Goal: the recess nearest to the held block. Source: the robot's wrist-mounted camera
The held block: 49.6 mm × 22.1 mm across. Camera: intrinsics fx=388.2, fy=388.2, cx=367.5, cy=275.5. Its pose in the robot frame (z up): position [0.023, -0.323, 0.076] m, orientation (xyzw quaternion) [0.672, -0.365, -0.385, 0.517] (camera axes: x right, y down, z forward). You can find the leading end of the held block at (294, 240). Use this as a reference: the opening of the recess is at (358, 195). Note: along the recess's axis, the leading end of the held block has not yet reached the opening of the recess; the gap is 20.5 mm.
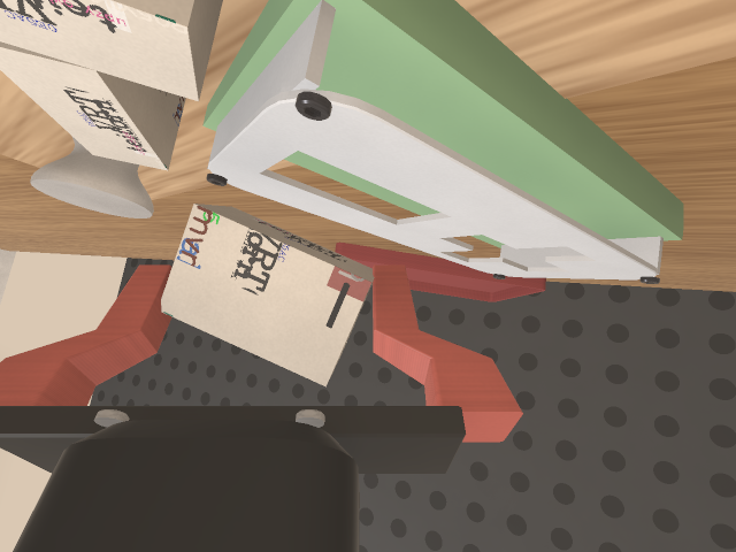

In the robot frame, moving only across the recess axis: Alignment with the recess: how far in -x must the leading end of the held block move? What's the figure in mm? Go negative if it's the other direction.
7.3
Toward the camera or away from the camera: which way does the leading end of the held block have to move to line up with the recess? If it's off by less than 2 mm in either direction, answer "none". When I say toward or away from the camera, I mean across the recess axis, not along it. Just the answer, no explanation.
away
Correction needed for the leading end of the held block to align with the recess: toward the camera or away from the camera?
away
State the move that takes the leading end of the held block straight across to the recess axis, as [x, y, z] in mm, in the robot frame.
[-7.3, -18.9, -0.3]
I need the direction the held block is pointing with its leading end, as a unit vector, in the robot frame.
[0.40, -0.10, -0.91]
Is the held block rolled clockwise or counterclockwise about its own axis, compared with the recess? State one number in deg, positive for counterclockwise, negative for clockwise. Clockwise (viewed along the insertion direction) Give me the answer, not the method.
36.3
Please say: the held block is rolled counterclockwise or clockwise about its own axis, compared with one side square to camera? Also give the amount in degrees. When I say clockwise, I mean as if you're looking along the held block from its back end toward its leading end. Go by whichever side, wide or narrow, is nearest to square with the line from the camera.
13.9° counterclockwise
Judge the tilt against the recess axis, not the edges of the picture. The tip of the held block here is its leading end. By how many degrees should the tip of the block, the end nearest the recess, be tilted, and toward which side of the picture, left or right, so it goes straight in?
10.6° to the left
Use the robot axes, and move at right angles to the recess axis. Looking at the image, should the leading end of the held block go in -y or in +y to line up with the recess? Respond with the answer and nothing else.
-y
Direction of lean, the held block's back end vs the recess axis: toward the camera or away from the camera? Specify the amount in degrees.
17.3° away
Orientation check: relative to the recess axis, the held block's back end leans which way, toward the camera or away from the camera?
away
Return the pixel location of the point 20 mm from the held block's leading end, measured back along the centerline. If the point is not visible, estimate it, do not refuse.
(269, 303)
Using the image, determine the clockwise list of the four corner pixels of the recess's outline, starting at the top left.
(259, 173), (298, 150), (451, 217), (396, 224)
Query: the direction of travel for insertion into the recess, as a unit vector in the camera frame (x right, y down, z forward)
[0.18, -0.98, 0.11]
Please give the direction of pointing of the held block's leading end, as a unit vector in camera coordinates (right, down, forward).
[0.39, -0.90, -0.17]
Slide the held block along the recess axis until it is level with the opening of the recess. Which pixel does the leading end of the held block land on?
(309, 171)
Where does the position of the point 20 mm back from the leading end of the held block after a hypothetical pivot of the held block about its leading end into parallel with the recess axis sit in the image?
(279, 310)
